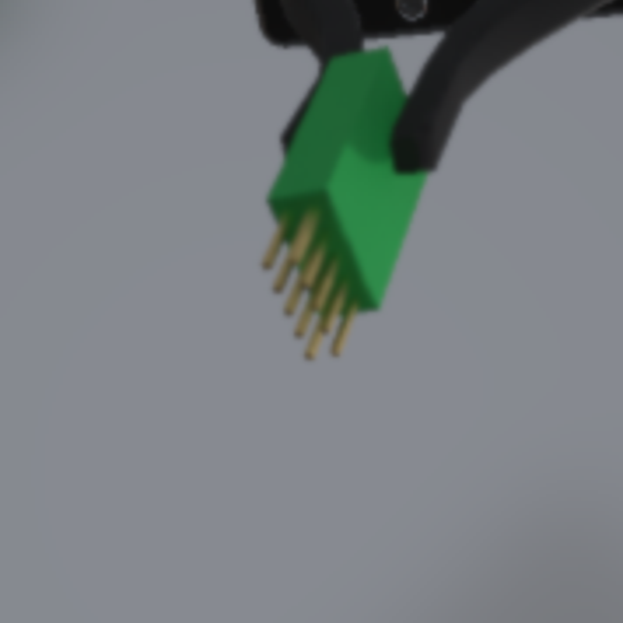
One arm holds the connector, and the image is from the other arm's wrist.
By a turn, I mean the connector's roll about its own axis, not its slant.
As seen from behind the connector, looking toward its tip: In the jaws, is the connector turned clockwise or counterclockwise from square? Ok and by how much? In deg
9 degrees clockwise

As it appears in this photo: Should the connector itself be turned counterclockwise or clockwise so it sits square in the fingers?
Clockwise

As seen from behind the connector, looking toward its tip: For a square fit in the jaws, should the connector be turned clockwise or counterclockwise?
Counterclockwise

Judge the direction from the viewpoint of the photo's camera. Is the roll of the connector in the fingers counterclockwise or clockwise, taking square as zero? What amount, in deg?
9 degrees counterclockwise
